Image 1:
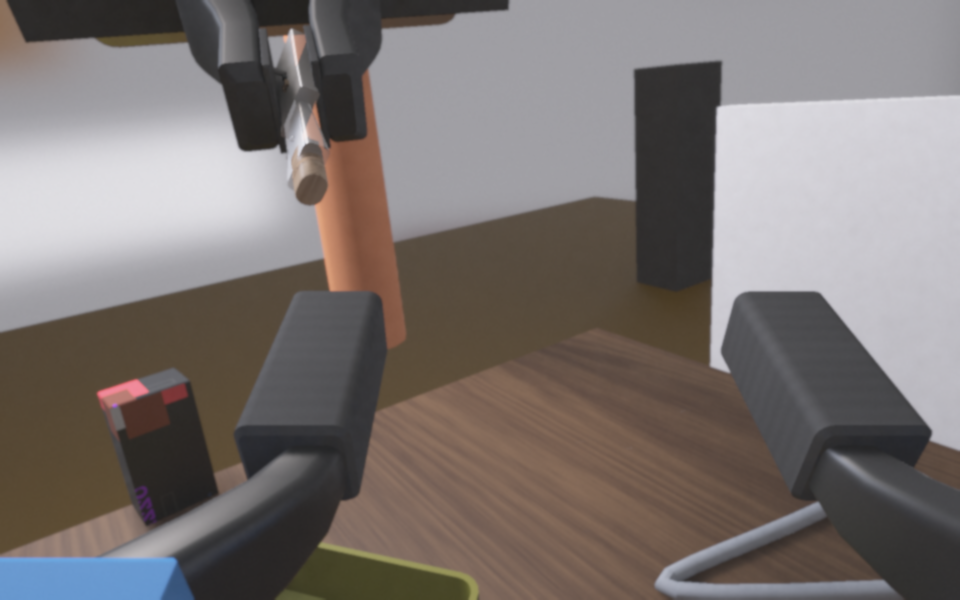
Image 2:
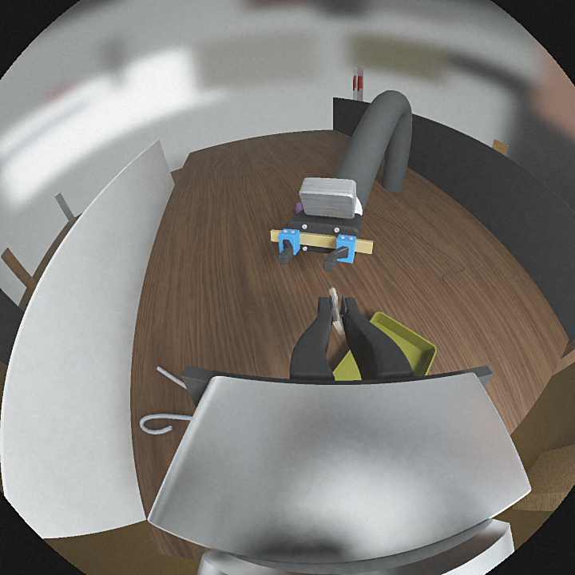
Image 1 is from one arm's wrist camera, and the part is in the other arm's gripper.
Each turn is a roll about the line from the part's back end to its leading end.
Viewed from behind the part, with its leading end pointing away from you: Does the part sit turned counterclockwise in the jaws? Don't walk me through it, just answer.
Yes

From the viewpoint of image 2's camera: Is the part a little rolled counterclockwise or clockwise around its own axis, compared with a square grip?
Counterclockwise

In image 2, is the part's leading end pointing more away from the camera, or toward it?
Away

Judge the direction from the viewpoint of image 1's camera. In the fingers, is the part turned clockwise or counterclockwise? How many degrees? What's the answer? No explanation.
Clockwise, 29°
